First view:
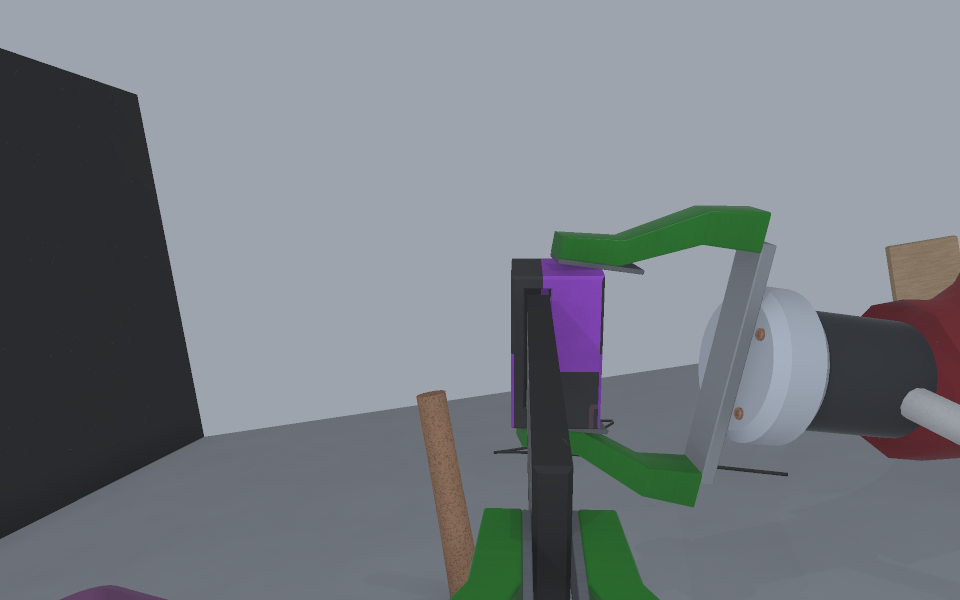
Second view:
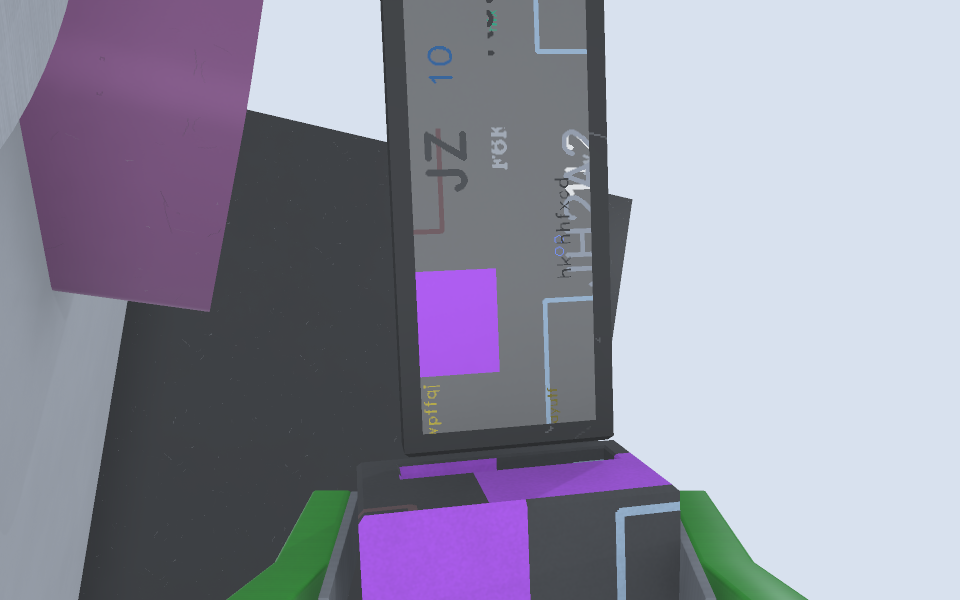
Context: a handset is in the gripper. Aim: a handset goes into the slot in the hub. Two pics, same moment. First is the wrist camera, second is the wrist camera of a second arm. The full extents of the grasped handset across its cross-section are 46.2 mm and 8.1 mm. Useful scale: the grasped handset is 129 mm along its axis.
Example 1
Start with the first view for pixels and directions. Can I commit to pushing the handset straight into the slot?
Yes. It's lined up and straight, so push it straight in.

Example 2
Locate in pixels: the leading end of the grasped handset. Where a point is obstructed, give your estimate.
(537, 353)

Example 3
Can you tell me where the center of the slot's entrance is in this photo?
(537, 350)

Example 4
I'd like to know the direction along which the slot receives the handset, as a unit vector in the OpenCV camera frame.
[0.05, -0.27, 0.96]

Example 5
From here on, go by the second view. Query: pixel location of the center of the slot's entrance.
(508, 461)

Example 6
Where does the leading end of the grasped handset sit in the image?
(507, 444)

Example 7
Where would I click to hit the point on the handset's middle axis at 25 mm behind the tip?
(503, 332)

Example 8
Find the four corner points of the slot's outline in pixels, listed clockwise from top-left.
(399, 464), (603, 445), (618, 458), (402, 478)

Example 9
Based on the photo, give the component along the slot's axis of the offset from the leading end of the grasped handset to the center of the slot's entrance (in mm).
3.8

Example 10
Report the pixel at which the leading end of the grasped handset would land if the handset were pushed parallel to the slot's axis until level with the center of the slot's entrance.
(508, 461)

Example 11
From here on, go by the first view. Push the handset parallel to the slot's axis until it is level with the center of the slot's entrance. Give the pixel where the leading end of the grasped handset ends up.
(537, 350)
